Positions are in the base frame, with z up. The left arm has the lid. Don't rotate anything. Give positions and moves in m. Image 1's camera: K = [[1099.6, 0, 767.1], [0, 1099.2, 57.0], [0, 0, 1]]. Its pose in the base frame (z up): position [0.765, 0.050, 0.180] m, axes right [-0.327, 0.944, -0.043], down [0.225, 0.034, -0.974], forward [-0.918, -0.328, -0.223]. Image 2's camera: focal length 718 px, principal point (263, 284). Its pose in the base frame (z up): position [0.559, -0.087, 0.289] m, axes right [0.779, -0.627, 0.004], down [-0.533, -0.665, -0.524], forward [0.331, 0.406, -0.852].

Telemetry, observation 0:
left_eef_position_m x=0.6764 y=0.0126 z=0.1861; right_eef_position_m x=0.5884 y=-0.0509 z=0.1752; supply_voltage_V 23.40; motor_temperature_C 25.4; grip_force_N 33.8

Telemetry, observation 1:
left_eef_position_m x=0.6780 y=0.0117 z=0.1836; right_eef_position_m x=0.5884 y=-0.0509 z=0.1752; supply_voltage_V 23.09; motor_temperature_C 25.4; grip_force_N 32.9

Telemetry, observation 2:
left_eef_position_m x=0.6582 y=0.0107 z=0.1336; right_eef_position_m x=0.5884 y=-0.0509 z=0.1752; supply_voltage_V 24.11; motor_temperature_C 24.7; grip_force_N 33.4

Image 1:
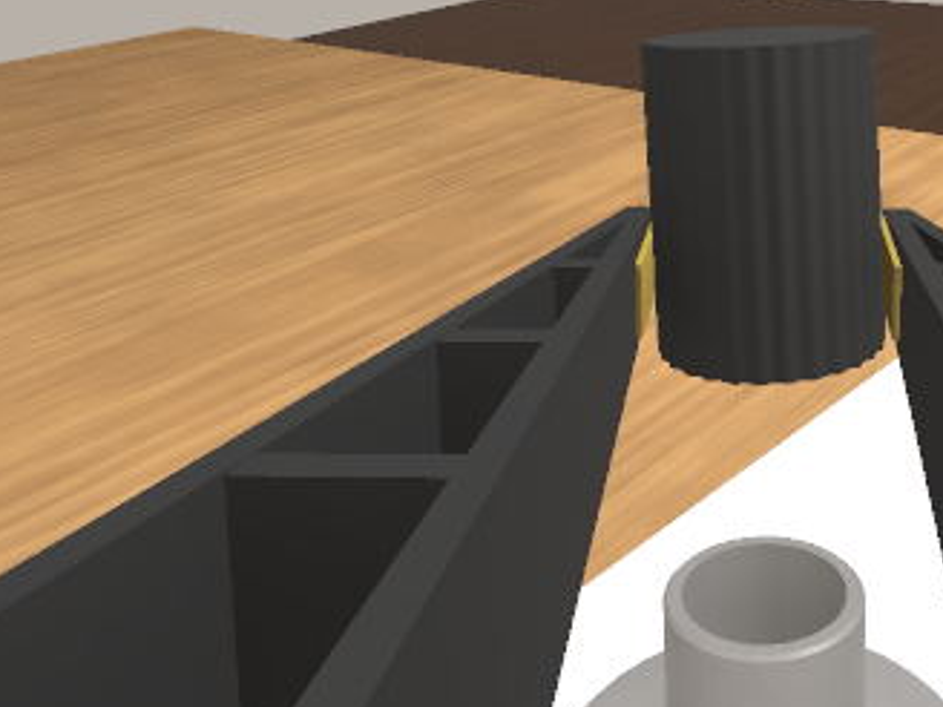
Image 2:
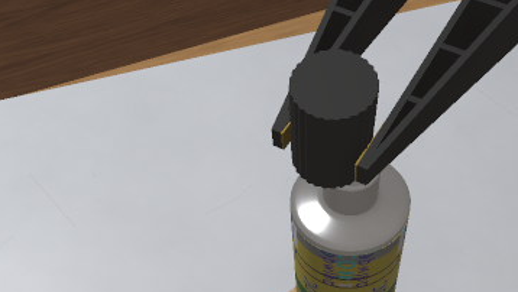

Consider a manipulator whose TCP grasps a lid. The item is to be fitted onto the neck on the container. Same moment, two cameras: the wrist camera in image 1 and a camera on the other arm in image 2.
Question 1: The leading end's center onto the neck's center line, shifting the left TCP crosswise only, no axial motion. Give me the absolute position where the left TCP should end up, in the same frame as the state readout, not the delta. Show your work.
Now at x=0.6582 y=0.0107 z=0.1336
Move by x=0.0122 y=0.0033 z=0.0012
x: 0.6582 + 0.0122 = 0.6704
y: 0.0107 + 0.0033 = 0.0140
z: 0.1336 + 0.0012 = 0.1348
Final answer: x=0.6704 y=0.0140 z=0.1348
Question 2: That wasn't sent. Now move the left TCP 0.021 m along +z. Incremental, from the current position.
x=0.0000 y=0.0000 z=0.0210
